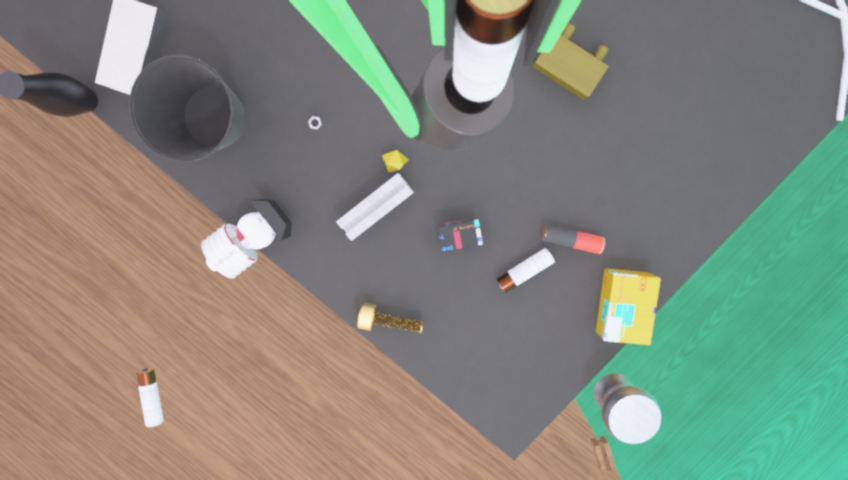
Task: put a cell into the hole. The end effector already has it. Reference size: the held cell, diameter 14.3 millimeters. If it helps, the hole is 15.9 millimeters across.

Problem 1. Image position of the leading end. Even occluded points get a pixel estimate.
x=479, y=75
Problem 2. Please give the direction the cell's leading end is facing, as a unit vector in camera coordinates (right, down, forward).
[0.03, 0.01, 1.00]
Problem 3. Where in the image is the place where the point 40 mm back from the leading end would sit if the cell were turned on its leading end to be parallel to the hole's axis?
x=538, y=8
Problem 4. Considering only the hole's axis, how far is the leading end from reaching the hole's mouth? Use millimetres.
13 mm
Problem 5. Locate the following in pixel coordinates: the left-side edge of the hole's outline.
x=444, y=85
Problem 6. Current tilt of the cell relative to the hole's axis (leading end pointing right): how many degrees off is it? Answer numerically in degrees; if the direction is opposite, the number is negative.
13
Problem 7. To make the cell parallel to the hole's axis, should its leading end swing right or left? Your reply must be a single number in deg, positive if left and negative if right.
13
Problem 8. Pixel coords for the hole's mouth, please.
x=470, y=87
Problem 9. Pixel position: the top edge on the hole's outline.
x=470, y=60
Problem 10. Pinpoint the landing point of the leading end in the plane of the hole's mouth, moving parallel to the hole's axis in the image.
x=467, y=89
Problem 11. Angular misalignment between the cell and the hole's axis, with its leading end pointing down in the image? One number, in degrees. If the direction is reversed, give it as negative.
1
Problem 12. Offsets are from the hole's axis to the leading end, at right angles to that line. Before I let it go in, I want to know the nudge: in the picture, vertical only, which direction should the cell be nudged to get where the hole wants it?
Up
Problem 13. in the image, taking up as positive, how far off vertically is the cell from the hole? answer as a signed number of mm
-1 mm
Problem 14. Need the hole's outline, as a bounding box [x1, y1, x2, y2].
[444, 60, 495, 114]
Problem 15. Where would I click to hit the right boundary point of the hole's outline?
x=496, y=88
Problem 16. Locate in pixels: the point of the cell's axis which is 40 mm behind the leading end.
x=493, y=3
